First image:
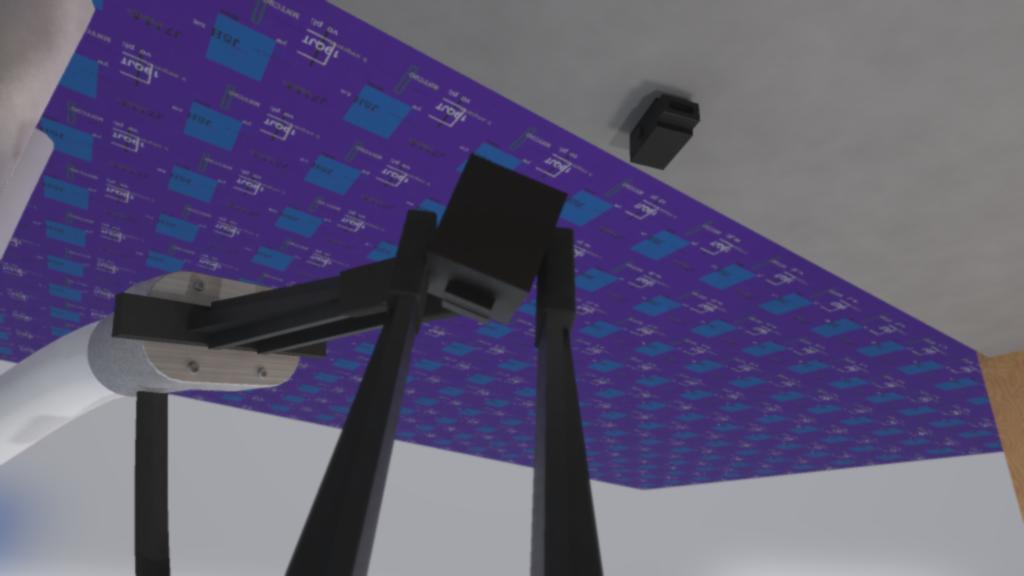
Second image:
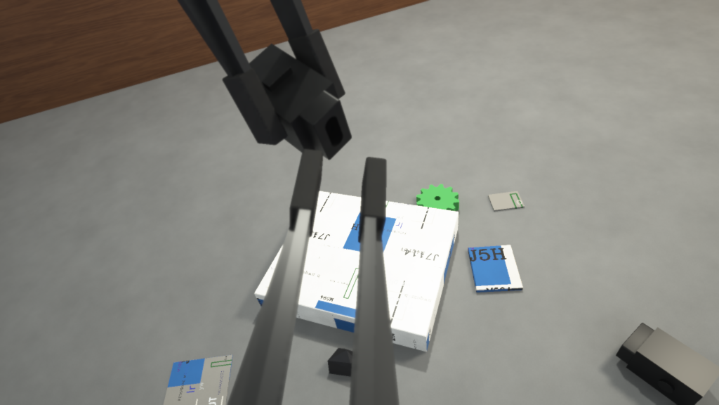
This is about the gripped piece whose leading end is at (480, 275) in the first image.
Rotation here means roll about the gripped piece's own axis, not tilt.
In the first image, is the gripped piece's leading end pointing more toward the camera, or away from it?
Away
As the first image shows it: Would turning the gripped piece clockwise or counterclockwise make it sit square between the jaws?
Counterclockwise
